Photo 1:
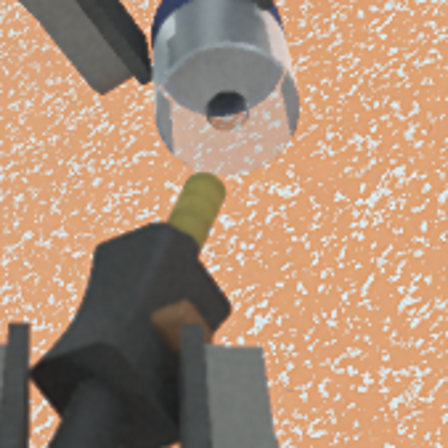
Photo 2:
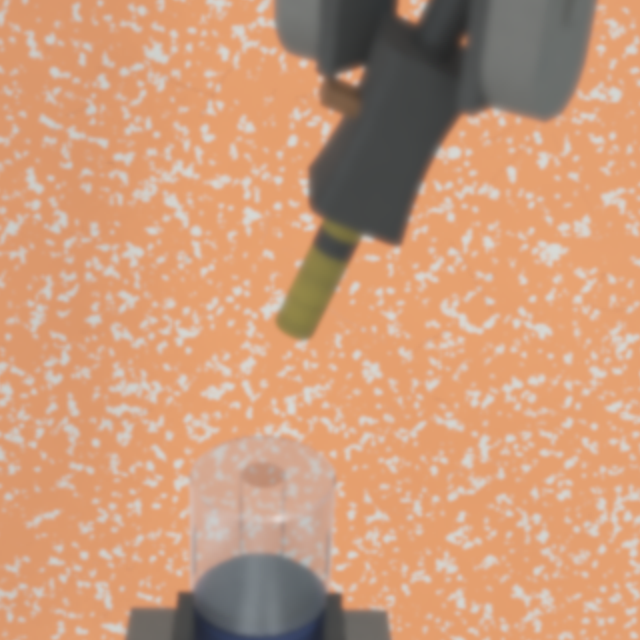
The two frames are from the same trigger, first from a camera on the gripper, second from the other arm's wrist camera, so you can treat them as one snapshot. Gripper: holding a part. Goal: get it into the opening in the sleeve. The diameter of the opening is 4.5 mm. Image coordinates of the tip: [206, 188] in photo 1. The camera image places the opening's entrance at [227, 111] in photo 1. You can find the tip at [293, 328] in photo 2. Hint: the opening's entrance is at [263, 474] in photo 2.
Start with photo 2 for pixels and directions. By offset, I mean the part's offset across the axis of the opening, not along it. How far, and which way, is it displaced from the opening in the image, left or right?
3 mm right
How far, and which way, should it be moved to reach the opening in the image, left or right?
3 mm left
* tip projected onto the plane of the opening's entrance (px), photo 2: [288, 483]
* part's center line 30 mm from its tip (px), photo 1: [102, 409]
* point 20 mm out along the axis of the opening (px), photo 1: [239, 196]
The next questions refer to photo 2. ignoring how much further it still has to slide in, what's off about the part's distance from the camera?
it's too close
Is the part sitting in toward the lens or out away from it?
in
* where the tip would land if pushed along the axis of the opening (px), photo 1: [198, 112]
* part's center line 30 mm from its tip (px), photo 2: [434, 42]
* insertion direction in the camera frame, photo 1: [-0.06, -0.34, 0.94]
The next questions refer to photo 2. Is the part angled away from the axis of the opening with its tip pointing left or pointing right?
left
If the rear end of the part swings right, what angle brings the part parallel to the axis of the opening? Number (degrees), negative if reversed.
-21
